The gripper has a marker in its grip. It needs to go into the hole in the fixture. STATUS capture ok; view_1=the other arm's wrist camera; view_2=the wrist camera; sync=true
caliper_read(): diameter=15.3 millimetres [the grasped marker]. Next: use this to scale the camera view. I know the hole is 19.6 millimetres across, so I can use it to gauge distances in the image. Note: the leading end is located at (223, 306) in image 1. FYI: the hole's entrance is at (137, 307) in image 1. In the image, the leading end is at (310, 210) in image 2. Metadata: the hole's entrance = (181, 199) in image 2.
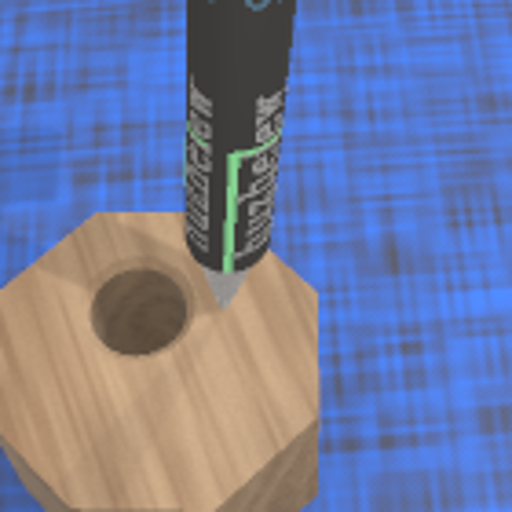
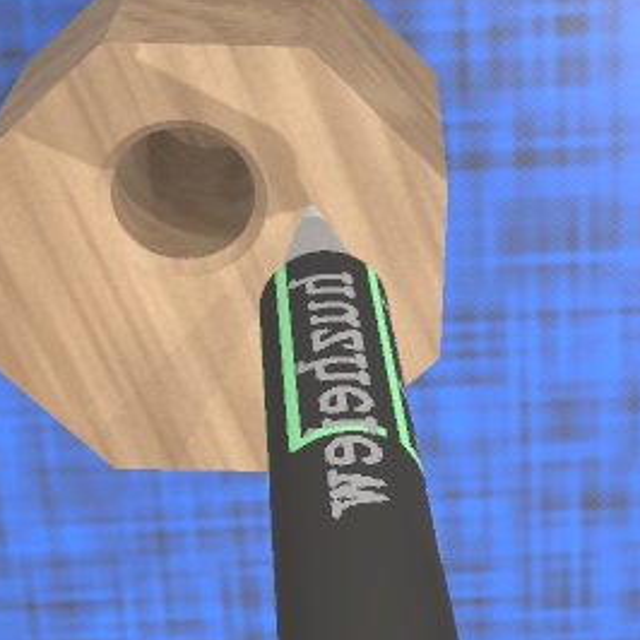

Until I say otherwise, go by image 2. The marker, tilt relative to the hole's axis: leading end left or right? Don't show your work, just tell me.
left

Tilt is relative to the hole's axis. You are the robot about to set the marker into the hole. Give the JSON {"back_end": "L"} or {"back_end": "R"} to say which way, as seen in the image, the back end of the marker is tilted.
{"back_end": "R"}

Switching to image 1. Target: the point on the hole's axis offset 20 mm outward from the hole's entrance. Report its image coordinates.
(124, 257)

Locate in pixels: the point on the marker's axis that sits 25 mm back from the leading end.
(227, 242)

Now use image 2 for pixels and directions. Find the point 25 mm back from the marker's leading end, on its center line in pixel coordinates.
(322, 299)

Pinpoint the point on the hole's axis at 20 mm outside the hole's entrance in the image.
(163, 268)

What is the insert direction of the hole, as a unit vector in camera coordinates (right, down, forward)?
[-0.02, -0.33, 0.94]

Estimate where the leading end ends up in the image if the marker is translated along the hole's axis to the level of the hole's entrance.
(310, 205)

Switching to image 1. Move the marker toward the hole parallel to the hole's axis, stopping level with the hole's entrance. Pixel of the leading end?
(224, 309)
